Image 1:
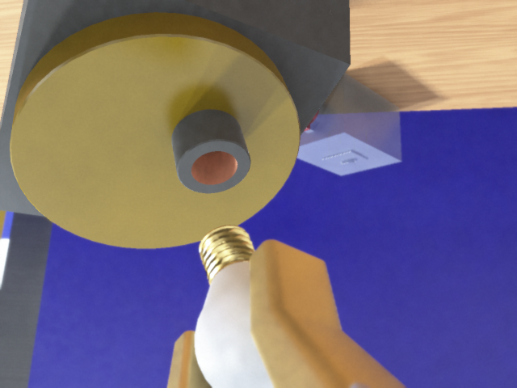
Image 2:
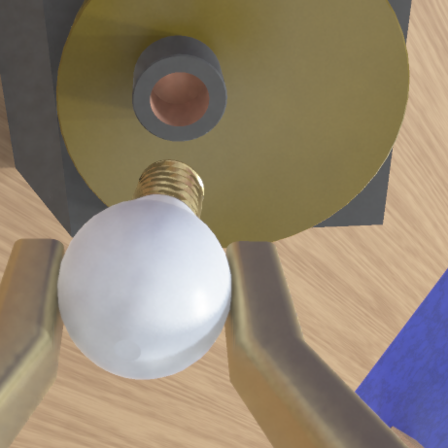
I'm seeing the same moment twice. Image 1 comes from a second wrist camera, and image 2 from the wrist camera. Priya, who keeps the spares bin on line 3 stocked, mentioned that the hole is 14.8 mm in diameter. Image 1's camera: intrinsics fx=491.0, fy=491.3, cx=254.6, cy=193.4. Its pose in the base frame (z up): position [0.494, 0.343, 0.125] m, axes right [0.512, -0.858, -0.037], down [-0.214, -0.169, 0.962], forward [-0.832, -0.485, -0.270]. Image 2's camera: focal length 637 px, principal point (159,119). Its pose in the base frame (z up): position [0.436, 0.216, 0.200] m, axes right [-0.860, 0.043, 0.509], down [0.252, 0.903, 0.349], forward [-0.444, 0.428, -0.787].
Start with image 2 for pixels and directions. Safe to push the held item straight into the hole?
Not yet. Tilt the held item's tail end 9.6° to the right, pivoting on its leading end. Shift the held item 3 mm to the right and 5 mm toward the viewer. Then slide it straight in.
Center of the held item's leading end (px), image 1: (223,243)
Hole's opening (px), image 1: (214,168)
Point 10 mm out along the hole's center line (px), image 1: (220,191)
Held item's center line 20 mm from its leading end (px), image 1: (245,300)
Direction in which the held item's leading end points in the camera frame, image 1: [-0.30, -0.60, 0.74]
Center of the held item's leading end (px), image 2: (171,187)
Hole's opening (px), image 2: (179,99)
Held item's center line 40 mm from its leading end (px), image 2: (134,326)
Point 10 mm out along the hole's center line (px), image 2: (181,116)
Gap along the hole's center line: 33 mm
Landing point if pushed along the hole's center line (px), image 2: (167,118)
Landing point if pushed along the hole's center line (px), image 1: (204,158)

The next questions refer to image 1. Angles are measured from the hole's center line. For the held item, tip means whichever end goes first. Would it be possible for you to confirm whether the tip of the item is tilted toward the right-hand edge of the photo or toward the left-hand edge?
It is tilted toward the left-hand edge.

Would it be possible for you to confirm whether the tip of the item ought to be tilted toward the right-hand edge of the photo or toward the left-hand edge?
It ought to be tilted toward the right-hand edge.

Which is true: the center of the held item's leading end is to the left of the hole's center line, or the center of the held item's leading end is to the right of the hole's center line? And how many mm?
Left, 2 mm

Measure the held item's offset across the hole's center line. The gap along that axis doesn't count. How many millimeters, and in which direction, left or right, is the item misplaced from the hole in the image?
2 mm, left
